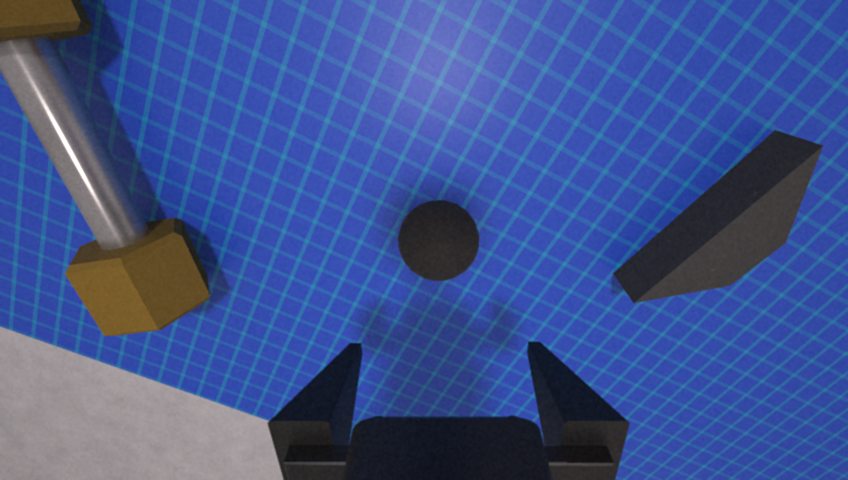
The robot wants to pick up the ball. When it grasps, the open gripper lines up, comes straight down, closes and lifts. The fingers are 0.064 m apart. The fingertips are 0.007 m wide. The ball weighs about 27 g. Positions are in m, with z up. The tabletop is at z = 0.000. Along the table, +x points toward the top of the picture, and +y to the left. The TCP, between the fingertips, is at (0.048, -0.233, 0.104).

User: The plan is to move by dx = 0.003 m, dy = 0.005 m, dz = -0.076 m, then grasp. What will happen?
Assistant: It's held firmly, and lifts cleanly.
